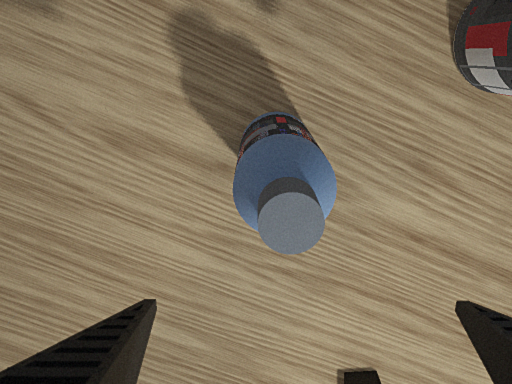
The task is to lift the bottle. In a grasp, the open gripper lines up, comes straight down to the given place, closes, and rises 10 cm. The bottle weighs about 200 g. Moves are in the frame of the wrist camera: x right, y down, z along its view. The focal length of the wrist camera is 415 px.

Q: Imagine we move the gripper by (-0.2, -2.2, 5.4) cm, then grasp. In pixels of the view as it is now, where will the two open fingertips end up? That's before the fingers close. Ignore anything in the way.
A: (181, 225) and (395, 226)

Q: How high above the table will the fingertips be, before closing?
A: 13.2 cm

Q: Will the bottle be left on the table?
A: No

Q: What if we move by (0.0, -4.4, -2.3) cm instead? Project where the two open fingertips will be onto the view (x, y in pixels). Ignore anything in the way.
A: (137, 168) and (494, 169)

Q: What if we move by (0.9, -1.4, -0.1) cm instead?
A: (182, 262) and (484, 263)
